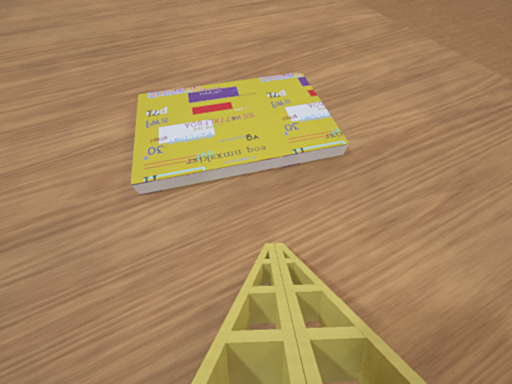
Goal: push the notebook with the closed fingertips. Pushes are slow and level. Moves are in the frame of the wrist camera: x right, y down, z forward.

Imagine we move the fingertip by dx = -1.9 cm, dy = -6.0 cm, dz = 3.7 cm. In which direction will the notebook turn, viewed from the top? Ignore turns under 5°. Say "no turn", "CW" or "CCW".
no turn

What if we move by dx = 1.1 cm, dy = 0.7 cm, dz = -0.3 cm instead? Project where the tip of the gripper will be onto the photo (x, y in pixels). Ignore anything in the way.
(297, 266)

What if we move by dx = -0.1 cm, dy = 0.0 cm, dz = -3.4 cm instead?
(279, 277)

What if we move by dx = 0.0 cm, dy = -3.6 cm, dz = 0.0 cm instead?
(273, 178)

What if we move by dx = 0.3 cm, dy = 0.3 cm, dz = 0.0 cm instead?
(279, 255)

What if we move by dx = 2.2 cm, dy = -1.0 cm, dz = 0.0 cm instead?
(317, 231)
